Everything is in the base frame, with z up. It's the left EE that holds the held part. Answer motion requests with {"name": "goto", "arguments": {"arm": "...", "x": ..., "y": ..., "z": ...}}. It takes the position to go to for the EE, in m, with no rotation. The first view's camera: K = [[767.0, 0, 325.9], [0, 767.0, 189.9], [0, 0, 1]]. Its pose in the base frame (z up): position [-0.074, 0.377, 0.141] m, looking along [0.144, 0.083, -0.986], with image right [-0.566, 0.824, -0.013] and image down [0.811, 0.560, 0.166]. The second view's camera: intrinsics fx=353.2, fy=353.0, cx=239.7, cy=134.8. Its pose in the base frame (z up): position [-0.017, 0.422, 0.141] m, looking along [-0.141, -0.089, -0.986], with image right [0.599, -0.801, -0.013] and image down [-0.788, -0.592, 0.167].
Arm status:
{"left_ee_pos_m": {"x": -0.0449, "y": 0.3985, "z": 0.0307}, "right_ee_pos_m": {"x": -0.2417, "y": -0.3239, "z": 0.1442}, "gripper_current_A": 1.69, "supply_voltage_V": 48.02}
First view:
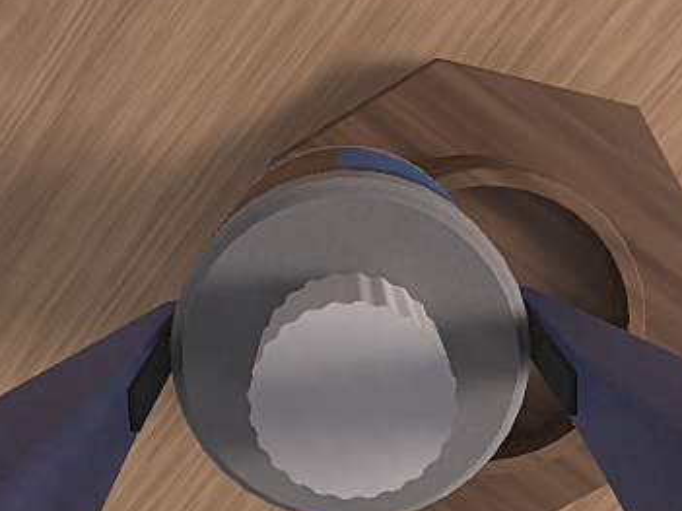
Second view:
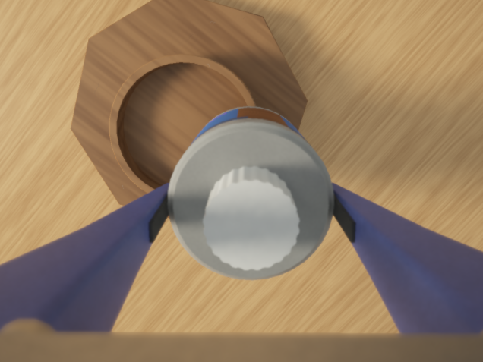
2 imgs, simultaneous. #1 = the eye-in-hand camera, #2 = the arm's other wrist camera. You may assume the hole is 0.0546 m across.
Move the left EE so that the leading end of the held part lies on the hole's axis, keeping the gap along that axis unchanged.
{"name": "goto", "arguments": {"arm": "left", "x": -0.0503, "y": 0.4269, "z": 0.0307}}

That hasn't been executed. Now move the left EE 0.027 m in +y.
{"name": "goto", "arguments": {"arm": "left", "x": -0.0449, "y": 0.4255, "z": 0.0307}}
